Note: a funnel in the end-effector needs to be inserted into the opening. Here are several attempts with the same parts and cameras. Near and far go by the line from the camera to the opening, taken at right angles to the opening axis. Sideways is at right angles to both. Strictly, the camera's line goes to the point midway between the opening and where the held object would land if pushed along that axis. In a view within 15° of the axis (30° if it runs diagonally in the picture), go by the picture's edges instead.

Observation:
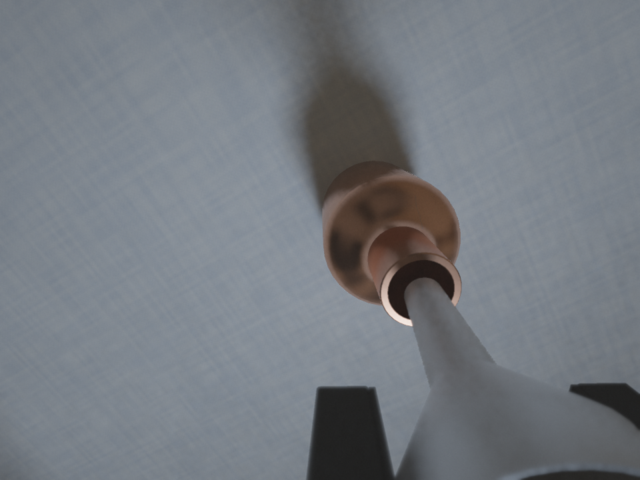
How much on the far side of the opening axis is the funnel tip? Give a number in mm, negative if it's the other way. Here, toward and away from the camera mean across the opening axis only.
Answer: -0.4
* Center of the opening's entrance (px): (421, 291)
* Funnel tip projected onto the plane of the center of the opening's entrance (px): (420, 290)

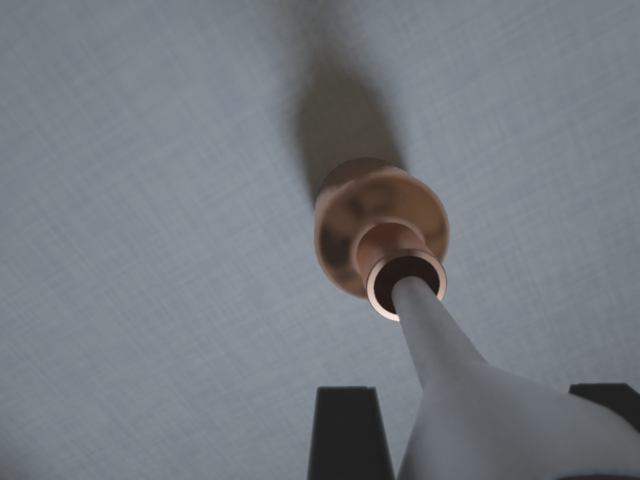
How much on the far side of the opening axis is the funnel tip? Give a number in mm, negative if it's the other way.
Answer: 0.0
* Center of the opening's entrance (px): (406, 286)
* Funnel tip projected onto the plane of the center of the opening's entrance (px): (406, 286)

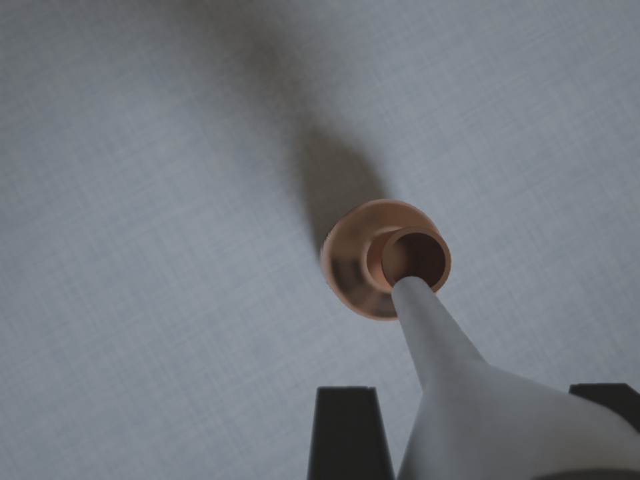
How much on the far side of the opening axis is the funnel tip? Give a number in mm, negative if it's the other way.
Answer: -6.2
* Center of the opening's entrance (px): (416, 261)
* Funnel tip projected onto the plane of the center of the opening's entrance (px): (394, 287)

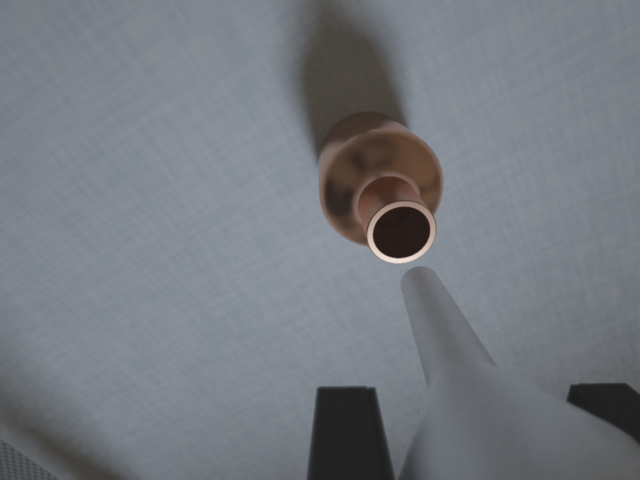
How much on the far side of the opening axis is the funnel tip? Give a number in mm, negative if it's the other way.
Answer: 3.1
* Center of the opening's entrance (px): (401, 233)
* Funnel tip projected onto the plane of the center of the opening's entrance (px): (400, 241)

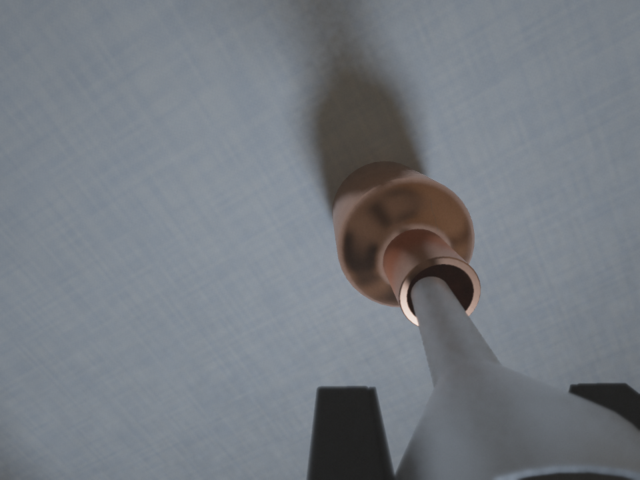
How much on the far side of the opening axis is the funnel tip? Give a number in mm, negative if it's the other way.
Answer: -4.1
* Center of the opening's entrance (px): (440, 295)
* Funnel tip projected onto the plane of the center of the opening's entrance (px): (427, 289)

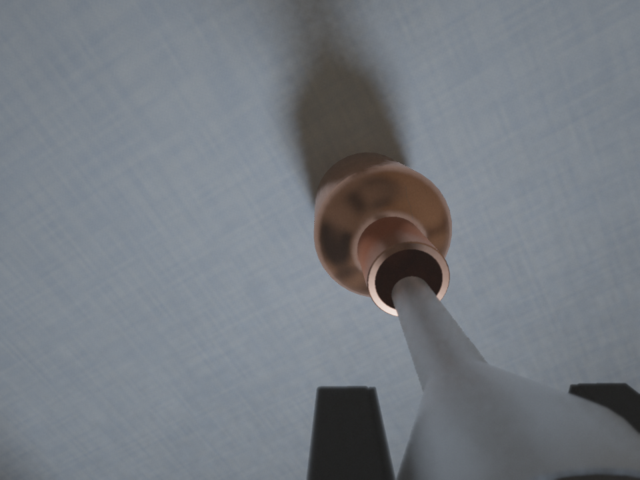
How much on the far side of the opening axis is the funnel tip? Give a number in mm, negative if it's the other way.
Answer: 2.5
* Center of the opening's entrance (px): (408, 281)
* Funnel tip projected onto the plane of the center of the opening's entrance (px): (408, 289)

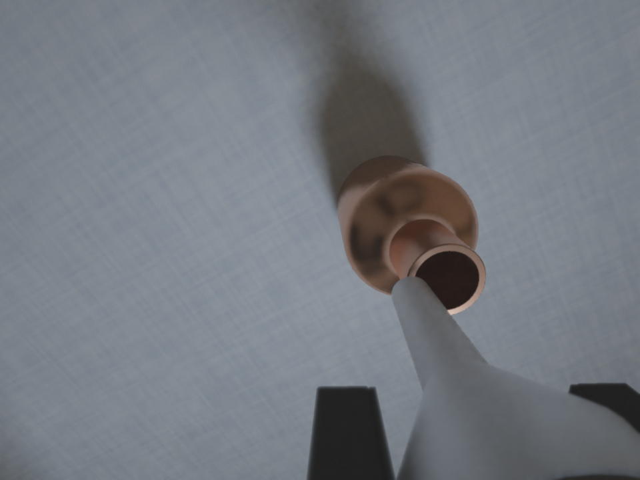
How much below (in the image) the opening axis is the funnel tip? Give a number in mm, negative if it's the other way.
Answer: 0.8
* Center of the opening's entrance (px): (446, 281)
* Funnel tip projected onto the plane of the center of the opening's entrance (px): (405, 283)

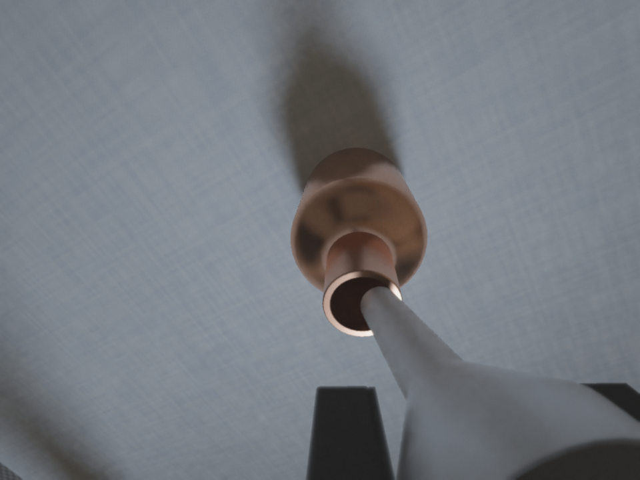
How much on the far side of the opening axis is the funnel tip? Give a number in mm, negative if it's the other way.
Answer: -2.9
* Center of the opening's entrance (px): (362, 305)
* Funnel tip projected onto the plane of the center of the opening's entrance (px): (377, 296)
